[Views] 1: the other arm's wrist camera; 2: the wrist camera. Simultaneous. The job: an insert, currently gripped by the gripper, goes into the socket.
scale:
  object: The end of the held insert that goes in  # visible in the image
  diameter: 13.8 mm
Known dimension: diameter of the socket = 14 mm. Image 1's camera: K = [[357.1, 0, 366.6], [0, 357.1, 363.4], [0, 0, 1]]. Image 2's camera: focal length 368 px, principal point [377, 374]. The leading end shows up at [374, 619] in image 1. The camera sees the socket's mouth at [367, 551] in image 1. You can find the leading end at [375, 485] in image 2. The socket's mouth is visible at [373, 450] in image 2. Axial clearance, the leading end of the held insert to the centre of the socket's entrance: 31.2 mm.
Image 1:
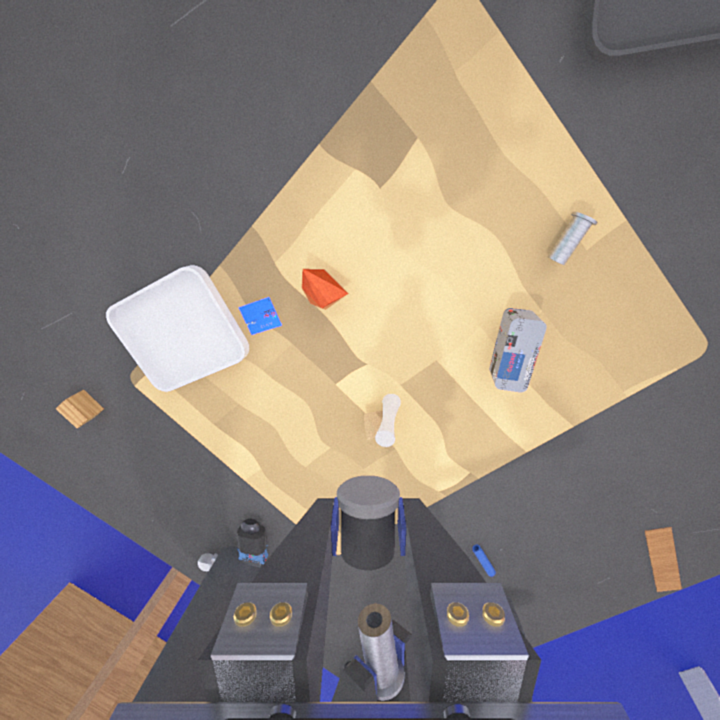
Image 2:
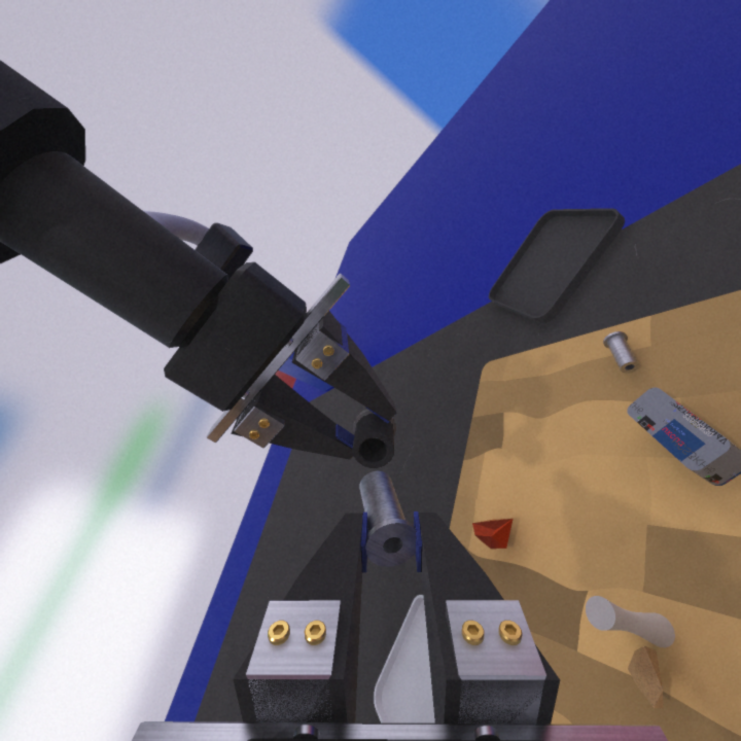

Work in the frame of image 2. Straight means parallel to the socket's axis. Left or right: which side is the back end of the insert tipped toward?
Right
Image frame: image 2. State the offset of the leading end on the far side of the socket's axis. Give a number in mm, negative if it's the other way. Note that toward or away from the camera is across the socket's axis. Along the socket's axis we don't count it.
-2.6
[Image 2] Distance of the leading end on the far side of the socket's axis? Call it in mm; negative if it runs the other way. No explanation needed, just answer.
-2.6
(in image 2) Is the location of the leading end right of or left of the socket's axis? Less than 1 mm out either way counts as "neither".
right
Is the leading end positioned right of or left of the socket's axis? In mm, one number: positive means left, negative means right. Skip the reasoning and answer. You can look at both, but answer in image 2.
-1.8
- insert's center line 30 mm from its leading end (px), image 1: [382, 669]
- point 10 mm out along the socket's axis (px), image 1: [367, 573]
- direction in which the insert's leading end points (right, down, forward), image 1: [-0.12, -0.94, -0.31]
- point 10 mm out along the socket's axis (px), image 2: [372, 461]
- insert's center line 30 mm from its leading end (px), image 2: [390, 537]
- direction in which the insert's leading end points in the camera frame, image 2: [-0.18, -0.33, 0.93]
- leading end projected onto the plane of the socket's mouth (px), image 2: [377, 446]
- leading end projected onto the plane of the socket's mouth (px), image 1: [375, 551]
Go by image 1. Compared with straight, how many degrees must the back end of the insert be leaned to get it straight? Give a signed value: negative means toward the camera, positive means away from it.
-8.5°
